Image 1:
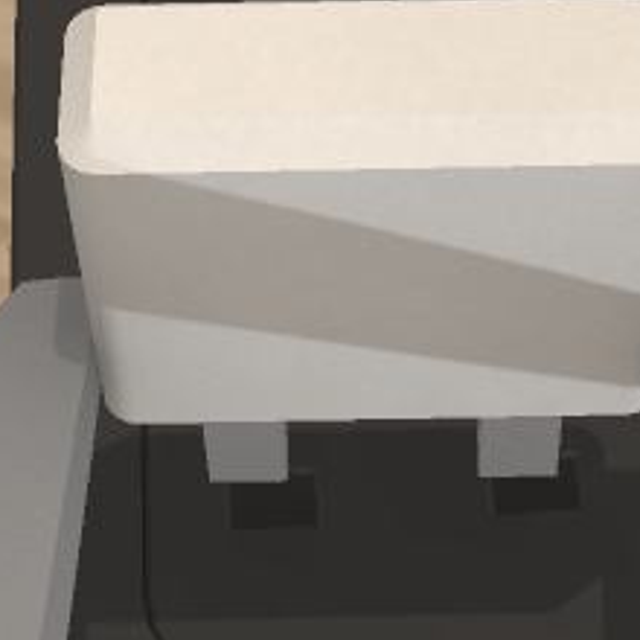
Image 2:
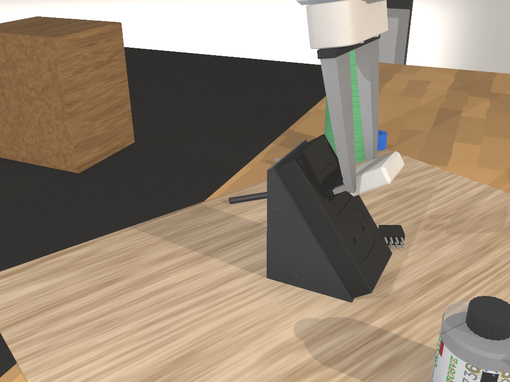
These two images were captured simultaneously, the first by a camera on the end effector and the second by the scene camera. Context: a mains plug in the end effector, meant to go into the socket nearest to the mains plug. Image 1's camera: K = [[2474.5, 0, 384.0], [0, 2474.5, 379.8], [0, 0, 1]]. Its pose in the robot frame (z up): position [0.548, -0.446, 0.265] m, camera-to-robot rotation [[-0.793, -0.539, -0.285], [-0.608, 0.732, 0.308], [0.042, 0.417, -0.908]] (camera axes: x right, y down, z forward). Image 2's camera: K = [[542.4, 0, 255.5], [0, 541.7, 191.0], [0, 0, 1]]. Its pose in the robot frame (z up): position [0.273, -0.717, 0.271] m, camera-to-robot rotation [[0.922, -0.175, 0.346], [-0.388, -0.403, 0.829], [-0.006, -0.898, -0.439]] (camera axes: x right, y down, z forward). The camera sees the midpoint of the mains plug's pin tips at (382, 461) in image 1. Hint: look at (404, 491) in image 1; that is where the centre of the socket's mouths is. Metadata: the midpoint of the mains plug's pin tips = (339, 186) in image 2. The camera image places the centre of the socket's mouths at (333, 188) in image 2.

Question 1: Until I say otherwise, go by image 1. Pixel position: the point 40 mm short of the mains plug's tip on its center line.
(377, 154)
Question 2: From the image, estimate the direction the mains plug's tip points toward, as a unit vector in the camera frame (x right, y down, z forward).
[0.01, 0.56, 0.83]
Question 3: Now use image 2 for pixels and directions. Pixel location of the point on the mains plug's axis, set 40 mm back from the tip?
(383, 170)
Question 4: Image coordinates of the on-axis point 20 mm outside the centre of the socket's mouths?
(354, 179)
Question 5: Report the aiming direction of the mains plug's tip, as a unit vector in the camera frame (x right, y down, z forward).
[-0.75, 0.30, 0.59]
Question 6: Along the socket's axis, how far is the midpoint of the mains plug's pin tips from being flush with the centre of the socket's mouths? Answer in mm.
4.4 mm
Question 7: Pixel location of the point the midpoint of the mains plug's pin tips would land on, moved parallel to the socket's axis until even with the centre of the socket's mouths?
(334, 188)
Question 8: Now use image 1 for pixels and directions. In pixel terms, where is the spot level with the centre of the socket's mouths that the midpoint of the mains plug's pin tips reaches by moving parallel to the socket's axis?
(383, 486)
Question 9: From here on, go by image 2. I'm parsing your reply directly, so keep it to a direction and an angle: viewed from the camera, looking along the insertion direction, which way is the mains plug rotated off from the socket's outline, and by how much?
clockwise 2.5°
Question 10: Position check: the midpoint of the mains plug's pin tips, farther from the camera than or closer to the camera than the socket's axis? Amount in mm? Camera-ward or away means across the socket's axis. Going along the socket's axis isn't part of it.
Farther, 1.8 mm
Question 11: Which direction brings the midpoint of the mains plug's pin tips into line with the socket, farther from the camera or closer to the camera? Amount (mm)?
Closer, 1.8 mm
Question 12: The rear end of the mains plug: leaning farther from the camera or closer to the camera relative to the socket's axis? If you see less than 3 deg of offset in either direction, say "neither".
neither
